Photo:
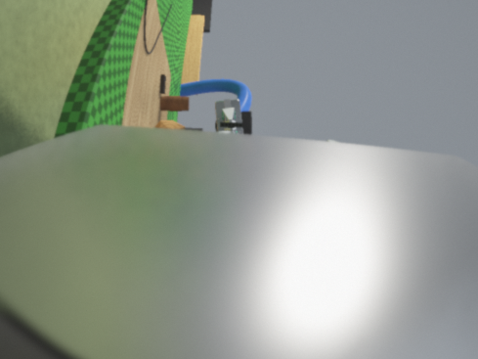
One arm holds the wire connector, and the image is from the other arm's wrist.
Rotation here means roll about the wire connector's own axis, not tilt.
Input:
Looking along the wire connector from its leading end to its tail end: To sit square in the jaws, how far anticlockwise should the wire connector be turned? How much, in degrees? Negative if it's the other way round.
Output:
8
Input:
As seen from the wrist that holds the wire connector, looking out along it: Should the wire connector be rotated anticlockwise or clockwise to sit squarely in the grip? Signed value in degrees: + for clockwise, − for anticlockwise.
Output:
8
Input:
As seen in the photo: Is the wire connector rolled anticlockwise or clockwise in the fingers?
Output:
Clockwise
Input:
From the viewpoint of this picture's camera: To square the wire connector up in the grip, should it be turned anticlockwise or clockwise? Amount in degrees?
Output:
Anticlockwise, 8°
